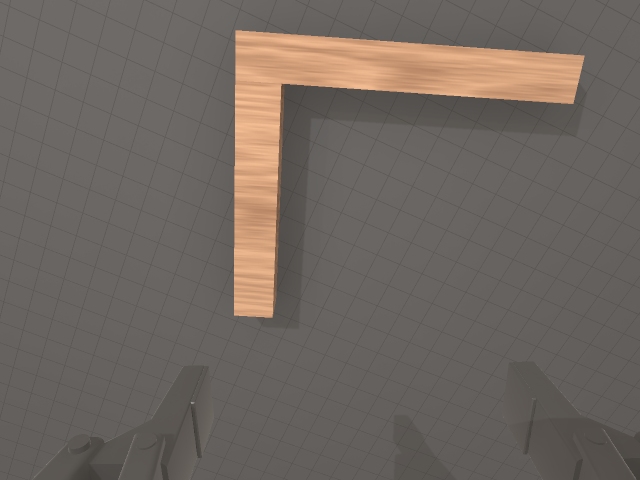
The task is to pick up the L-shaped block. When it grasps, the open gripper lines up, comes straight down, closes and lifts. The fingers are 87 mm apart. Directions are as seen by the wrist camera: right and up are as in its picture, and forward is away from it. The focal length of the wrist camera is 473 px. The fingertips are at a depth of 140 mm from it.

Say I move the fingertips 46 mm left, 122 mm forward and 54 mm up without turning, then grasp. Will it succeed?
Yes

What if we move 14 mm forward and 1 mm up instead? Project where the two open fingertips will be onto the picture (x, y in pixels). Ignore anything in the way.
(221, 373) and (488, 370)

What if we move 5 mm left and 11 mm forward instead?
(203, 380) and (474, 377)

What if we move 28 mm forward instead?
(229, 366) and (474, 363)

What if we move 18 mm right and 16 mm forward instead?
(276, 376) and (540, 373)

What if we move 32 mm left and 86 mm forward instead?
(185, 334) and (367, 332)

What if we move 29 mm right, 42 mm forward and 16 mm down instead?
(312, 396) and (538, 394)
